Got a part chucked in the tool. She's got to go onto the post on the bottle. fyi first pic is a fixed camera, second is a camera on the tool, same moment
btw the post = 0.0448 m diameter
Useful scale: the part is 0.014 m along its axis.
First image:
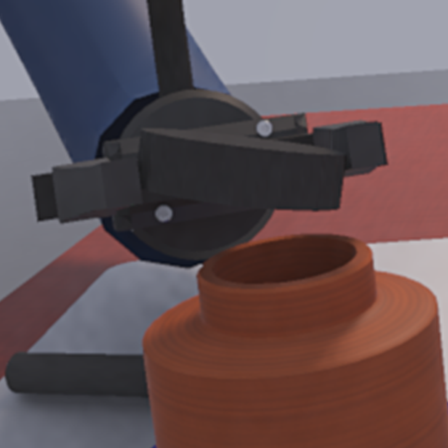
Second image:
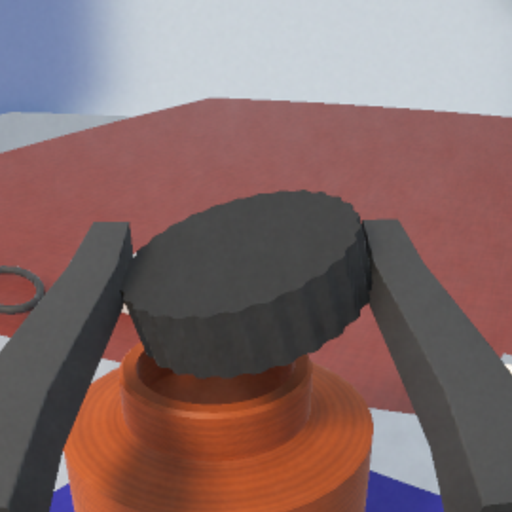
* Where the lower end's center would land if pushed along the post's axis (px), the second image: [255, 371]

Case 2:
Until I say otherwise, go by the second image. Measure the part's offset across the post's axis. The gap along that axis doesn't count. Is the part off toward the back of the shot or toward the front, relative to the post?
Toward the front
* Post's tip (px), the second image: [215, 362]
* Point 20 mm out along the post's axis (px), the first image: [275, 183]
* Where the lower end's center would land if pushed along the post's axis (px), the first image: [246, 261]
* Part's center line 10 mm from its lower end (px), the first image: [243, 156]
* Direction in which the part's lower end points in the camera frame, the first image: [-0.13, 0.99, -0.03]
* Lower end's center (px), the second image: [255, 301]
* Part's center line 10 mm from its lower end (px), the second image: [242, 261]
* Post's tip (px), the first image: [284, 259]

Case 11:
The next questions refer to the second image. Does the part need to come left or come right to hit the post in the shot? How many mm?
Left, 9 mm

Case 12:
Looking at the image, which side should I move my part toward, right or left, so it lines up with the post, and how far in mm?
Left, 9 mm

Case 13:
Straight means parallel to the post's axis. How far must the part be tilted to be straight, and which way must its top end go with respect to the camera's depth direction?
7 degrees, top end away from the camera

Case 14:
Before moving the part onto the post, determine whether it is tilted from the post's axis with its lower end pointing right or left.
Right
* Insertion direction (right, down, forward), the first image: [0.09, 0.98, 0.16]
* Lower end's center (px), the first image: [238, 195]

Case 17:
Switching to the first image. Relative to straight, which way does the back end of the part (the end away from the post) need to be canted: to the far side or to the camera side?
Camera side

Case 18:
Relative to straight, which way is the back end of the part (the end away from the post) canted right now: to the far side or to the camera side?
Far side

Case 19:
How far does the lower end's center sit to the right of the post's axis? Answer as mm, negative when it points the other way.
-10

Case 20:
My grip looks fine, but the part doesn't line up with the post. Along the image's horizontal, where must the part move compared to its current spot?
To the right of it.
